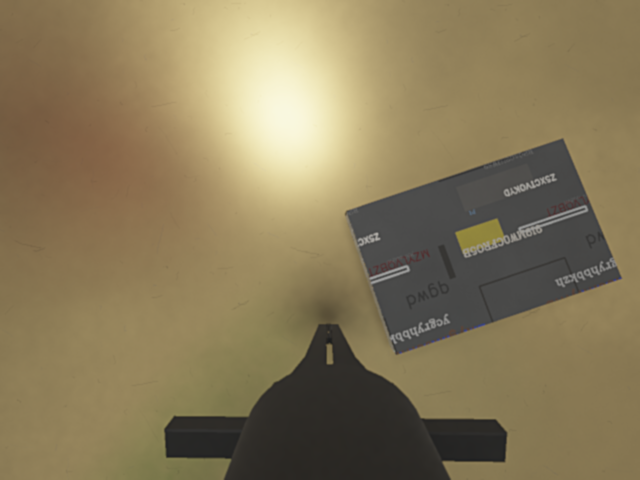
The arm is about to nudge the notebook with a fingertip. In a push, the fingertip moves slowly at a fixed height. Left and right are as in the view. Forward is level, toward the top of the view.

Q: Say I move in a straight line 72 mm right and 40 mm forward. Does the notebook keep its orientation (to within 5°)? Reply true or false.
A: true

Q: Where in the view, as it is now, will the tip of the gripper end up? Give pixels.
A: [435, 266]

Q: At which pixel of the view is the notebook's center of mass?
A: [475, 244]
